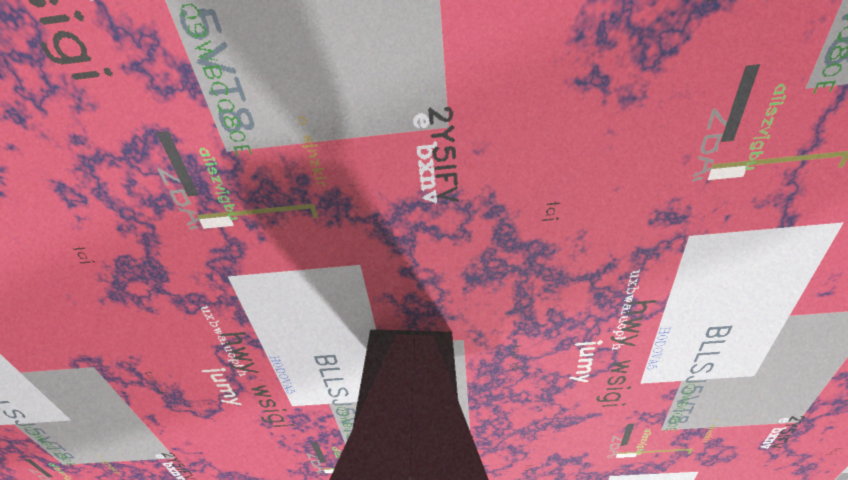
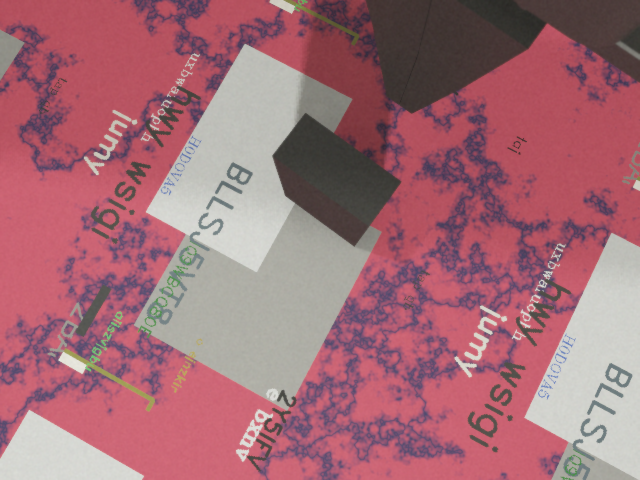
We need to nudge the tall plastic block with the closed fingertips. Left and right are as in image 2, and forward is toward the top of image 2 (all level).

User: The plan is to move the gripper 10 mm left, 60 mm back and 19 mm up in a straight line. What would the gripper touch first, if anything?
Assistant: The tall plastic block
